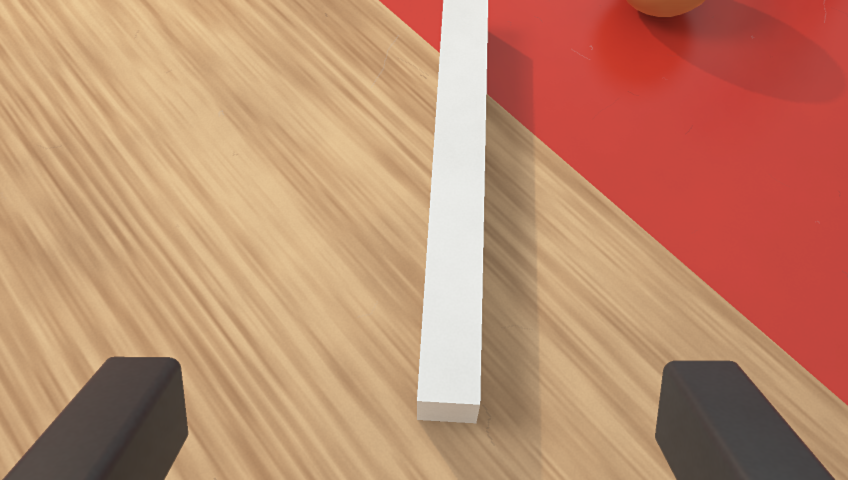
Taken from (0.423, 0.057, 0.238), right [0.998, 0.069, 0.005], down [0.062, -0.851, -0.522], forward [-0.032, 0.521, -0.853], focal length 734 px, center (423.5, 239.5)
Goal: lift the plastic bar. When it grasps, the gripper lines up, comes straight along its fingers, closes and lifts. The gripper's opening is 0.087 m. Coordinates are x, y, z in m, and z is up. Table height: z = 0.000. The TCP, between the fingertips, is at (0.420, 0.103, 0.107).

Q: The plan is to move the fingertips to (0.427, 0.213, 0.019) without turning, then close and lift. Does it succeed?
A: Yes.

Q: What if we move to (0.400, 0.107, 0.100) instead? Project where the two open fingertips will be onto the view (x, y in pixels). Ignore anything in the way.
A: (102, 380) and (544, 383)

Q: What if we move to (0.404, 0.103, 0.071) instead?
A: (161, 445) and (543, 447)
